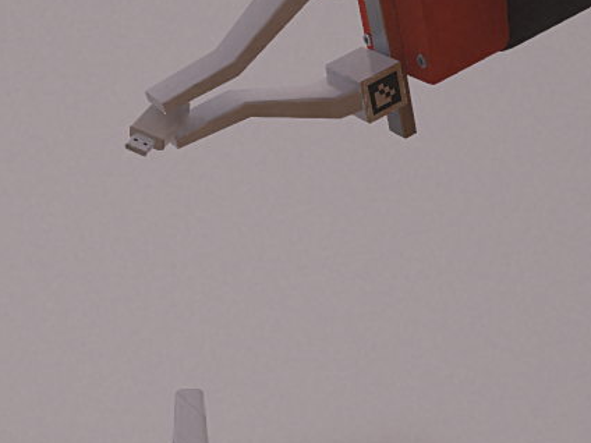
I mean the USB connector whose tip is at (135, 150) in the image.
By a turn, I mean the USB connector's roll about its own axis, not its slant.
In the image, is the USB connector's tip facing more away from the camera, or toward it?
toward
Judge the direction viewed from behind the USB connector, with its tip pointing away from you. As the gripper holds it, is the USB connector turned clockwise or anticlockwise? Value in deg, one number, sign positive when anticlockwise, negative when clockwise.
27
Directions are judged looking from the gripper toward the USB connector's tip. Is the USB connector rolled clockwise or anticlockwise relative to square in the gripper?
anticlockwise
